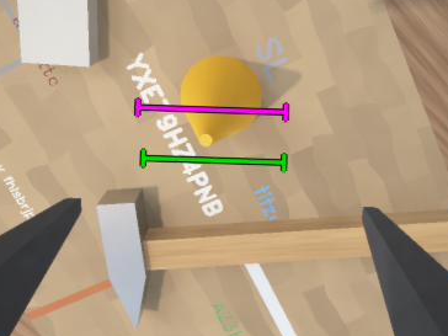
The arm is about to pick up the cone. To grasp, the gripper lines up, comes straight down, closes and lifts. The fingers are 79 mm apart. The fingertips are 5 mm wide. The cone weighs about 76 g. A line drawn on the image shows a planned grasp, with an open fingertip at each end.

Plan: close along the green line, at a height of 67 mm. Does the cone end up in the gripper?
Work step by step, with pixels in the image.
Open fingertips: (143, 158) and (283, 162)
Way in: clear.
Between the pads: nothing. They close 8 mm to the side of it.
Answer: No.
